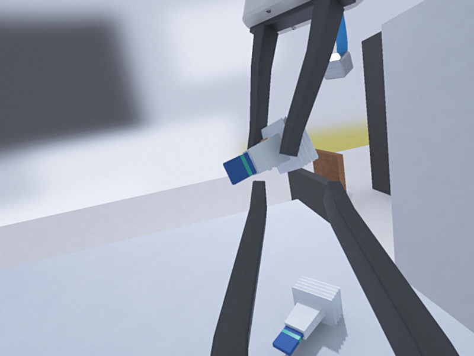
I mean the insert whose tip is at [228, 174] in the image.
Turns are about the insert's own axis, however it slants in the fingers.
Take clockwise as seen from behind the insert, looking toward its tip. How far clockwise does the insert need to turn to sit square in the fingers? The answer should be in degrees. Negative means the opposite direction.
-21
